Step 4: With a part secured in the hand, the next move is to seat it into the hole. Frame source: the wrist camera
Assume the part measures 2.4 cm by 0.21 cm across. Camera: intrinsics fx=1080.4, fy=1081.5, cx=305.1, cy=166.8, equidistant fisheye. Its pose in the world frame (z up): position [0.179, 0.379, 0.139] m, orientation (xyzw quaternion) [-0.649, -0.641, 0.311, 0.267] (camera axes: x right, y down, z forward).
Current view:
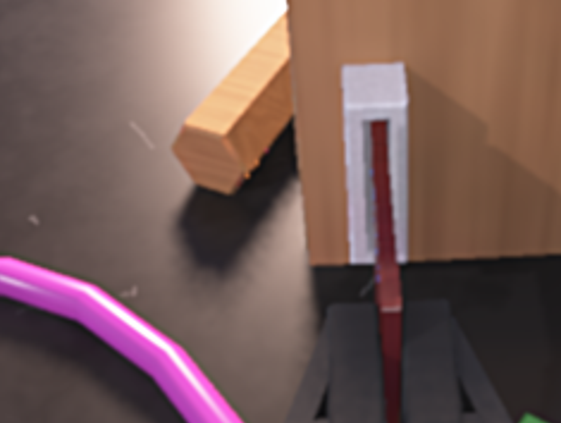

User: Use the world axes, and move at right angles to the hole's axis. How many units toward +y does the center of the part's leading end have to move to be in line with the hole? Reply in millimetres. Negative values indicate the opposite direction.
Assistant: -0.2

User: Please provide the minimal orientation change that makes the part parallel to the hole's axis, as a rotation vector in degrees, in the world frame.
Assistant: [0, 0, 0]

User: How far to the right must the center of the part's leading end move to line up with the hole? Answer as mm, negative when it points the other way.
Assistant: -0.3

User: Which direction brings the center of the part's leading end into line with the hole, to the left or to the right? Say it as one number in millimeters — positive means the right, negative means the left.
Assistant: -0.3

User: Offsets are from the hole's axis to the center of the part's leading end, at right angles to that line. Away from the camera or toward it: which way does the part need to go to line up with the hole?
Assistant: away

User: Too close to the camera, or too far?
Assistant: Too close.

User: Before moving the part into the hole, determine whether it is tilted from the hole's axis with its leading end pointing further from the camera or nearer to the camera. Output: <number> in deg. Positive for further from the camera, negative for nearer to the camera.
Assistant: -0.2

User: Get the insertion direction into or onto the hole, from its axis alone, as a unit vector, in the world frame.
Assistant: [-1.00, -0.01, 0.00]

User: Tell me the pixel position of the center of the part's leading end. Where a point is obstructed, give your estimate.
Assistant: [379, 187]

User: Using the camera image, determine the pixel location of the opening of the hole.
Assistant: [377, 190]

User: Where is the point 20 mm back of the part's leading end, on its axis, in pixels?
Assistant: [386, 298]

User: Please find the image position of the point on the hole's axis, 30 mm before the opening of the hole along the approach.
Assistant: [388, 360]

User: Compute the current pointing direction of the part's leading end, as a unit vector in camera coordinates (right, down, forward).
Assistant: [0.00, -0.67, 0.74]

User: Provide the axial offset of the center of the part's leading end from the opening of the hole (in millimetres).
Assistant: 2.3

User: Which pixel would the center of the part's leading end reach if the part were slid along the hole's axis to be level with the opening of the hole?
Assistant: [378, 175]

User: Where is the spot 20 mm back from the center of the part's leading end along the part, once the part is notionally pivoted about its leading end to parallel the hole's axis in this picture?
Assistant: [387, 297]
